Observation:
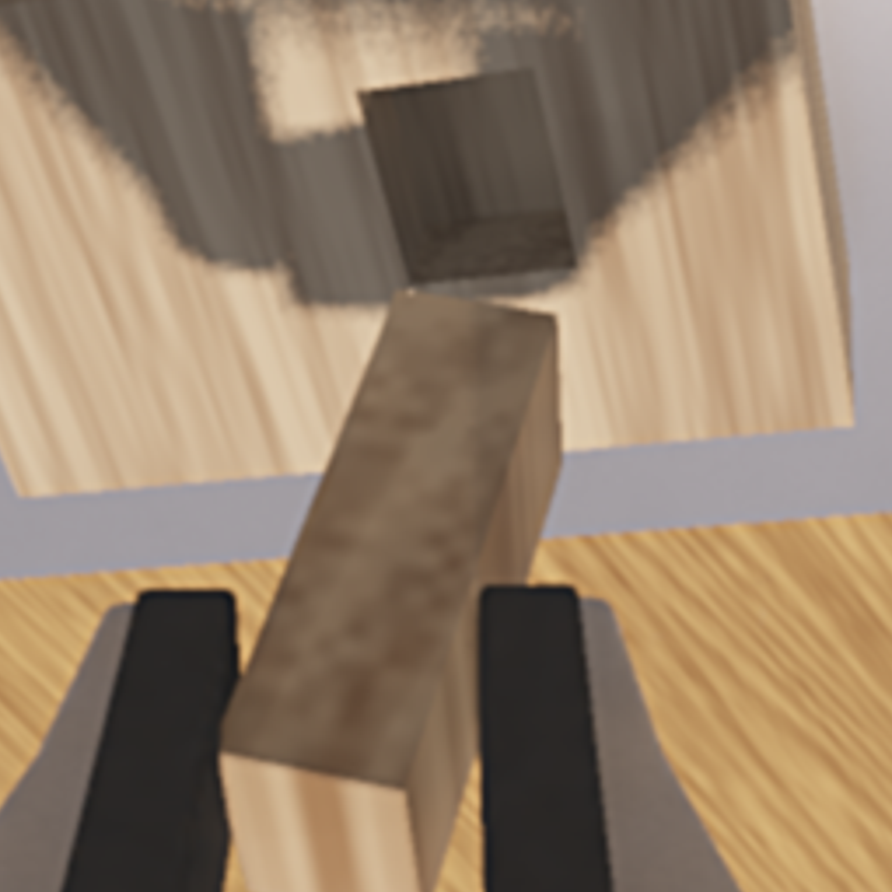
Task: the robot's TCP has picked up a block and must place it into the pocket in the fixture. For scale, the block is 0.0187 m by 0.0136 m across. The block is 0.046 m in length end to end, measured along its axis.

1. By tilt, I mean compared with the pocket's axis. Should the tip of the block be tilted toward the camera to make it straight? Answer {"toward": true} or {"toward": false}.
{"toward": false}
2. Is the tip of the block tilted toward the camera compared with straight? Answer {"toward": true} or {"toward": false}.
{"toward": true}
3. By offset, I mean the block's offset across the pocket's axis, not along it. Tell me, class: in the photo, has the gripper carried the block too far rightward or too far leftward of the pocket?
It has carried it too far rightward.
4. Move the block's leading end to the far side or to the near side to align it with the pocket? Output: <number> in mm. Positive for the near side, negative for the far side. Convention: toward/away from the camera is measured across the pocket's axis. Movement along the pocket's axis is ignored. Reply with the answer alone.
+4.2
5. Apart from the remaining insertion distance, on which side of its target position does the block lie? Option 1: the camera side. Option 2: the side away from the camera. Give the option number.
2
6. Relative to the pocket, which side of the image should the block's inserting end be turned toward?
Left
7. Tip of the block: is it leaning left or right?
Right.
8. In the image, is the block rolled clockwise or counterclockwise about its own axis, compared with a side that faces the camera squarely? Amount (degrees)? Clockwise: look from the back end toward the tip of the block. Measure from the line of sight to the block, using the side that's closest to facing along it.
16° counterclockwise
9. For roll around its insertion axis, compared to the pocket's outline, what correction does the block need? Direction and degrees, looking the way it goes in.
Counterclockwise 11°
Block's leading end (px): (483, 375)
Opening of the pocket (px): (468, 180)
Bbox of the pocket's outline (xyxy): [354, 66, 579, 286]
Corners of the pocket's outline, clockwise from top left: (354, 90), (533, 66), (579, 268), (409, 286)
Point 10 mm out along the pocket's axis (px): (453, 240)
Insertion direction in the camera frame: [0.14, -0.56, 0.81]
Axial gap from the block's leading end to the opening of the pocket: 22.5 mm
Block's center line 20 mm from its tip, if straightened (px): (449, 532)
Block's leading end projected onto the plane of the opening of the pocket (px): (514, 231)
